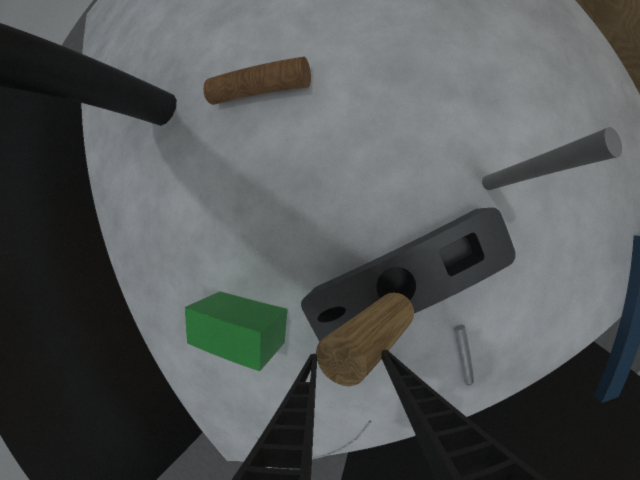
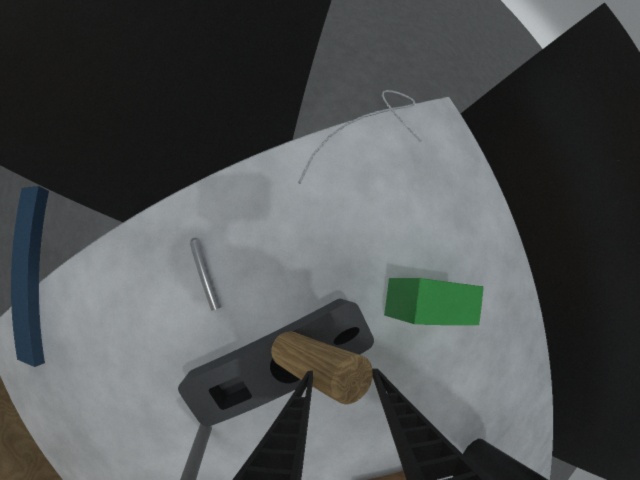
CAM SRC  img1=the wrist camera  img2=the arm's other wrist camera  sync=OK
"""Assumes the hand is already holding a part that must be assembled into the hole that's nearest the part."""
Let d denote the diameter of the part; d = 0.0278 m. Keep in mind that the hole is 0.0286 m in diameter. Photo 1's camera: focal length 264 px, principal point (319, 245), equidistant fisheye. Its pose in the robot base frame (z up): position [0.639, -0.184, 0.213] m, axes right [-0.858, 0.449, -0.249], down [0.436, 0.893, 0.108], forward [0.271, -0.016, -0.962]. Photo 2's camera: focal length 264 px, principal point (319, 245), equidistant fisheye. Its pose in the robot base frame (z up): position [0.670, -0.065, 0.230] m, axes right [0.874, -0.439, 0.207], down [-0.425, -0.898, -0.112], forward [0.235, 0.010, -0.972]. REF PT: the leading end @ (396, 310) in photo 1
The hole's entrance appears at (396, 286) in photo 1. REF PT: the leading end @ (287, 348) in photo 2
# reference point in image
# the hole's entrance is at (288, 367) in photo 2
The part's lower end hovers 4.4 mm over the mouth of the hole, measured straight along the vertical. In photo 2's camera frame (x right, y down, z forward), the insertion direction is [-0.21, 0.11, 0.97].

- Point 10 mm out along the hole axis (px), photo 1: (396, 290)
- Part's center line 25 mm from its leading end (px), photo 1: (382, 323)
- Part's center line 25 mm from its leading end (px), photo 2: (303, 357)
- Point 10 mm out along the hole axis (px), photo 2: (289, 371)
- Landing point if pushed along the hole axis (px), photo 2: (287, 347)
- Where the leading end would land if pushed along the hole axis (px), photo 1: (395, 308)
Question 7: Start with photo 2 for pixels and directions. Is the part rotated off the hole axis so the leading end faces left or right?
Left
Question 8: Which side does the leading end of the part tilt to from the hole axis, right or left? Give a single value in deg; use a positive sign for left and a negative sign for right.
20
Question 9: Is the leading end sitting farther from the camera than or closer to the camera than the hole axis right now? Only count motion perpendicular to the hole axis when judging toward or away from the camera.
Closer
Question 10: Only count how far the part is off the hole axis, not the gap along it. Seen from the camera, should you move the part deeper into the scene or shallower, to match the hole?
Deeper
